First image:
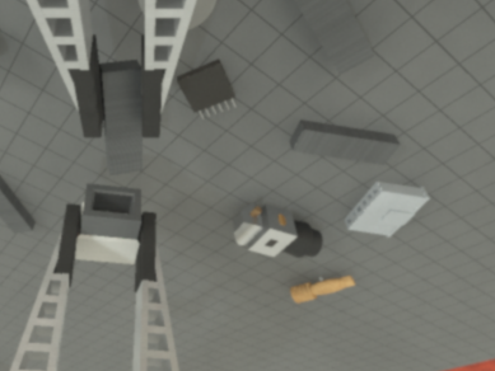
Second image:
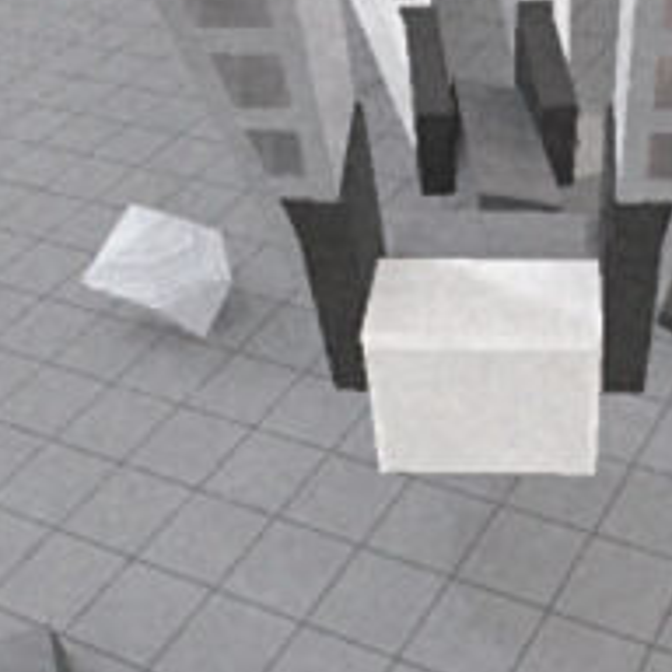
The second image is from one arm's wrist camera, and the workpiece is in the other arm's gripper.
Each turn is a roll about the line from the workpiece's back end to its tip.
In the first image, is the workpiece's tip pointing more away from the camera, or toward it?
Away
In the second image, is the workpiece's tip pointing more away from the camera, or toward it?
Toward
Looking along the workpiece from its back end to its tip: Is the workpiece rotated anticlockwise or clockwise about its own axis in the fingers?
Anticlockwise
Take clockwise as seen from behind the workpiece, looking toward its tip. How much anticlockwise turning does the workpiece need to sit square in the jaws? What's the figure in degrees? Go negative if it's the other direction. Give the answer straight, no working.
-14
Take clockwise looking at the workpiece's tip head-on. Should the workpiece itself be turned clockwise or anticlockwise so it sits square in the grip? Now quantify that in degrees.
14 deg anticlockwise
